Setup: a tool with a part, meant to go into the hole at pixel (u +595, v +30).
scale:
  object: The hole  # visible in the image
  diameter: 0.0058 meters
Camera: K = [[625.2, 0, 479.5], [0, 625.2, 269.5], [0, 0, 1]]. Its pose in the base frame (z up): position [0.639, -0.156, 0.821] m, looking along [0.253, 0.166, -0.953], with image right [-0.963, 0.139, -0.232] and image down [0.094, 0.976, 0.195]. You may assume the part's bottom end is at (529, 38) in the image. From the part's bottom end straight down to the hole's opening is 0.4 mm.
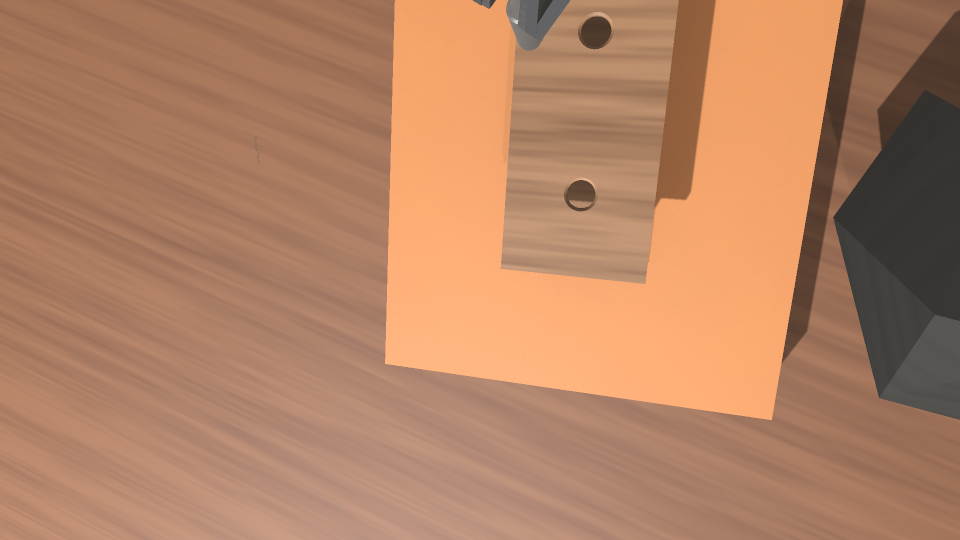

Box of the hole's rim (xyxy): [580, 14, 611, 46]
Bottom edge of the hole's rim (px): (595, 46)
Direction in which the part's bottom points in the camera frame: [0.13, -0.17, 0.98]
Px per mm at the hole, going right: 5.3
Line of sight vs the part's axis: 11°
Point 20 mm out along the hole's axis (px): (589, 9)
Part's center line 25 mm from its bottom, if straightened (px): (505, 13)
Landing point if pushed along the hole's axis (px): (529, 38)
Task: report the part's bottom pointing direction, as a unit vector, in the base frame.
[0.10, 0.01, -0.99]
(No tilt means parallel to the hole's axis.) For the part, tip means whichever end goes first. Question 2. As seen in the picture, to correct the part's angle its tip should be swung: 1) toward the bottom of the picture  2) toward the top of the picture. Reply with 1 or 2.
2
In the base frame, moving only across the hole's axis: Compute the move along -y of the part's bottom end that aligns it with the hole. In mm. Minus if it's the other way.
-0.8
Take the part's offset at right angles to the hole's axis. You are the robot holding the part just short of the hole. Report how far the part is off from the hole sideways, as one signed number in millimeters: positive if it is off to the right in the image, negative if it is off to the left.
-12.8 mm
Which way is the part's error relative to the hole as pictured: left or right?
Left
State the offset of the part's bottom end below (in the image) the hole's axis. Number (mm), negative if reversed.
1.0
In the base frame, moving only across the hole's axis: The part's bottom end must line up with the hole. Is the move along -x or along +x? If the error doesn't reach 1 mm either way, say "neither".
-x
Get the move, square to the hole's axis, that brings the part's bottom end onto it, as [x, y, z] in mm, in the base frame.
[-12.8, 0.8, 0.0]
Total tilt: 6°
